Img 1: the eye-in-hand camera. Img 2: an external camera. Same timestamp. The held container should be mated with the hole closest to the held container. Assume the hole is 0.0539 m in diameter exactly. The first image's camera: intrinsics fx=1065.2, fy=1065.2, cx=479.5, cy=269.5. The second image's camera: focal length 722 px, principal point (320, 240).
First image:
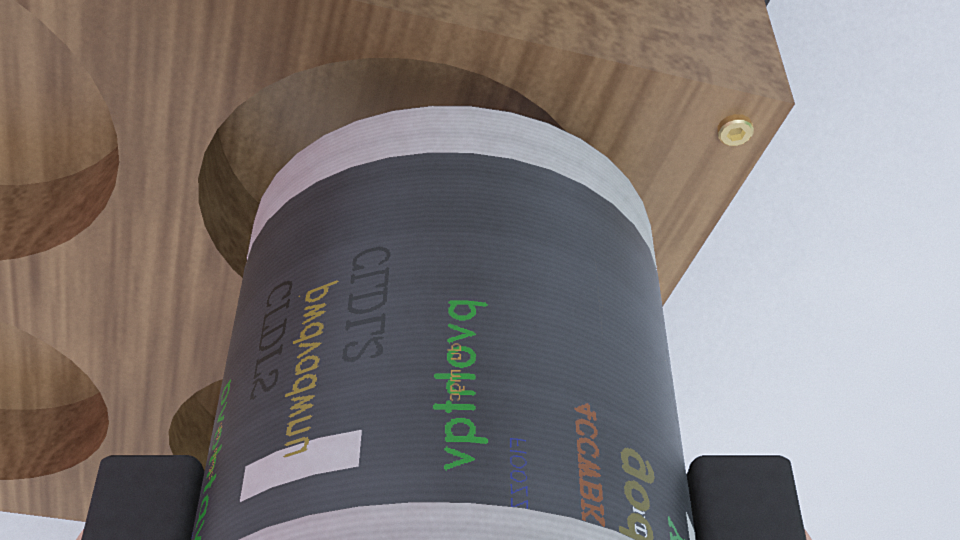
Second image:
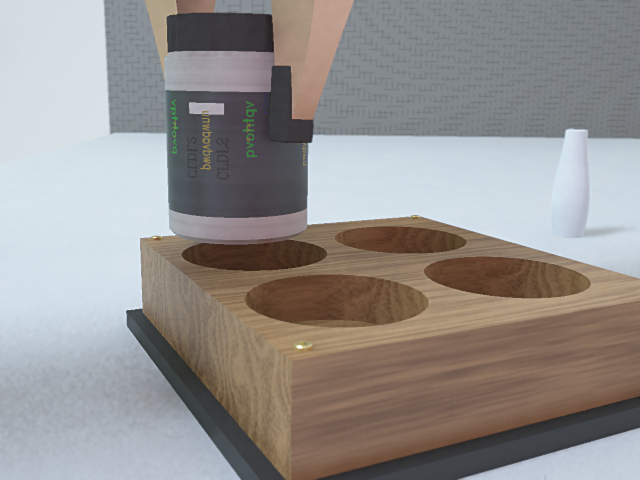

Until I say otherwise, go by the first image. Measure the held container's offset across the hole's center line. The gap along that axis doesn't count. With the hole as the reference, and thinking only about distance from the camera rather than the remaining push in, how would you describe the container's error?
Closer to the camera than the target
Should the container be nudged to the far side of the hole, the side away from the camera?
Yes
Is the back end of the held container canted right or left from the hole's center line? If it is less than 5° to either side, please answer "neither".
neither
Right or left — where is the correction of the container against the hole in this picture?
Left
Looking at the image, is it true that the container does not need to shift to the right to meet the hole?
Yes
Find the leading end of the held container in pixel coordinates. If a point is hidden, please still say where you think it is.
(453, 247)
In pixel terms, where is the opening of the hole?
(398, 216)
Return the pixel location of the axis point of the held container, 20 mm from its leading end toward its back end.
(450, 371)
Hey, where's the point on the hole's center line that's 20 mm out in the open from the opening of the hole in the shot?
(389, 331)
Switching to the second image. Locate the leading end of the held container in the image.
(238, 230)
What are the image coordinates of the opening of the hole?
(255, 252)
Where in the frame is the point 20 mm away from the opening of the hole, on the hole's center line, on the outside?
(254, 199)
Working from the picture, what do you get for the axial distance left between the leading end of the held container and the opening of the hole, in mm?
7.3
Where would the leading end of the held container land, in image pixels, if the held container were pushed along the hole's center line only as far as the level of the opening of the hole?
(239, 249)
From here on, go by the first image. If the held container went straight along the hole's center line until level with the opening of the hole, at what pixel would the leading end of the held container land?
(454, 207)
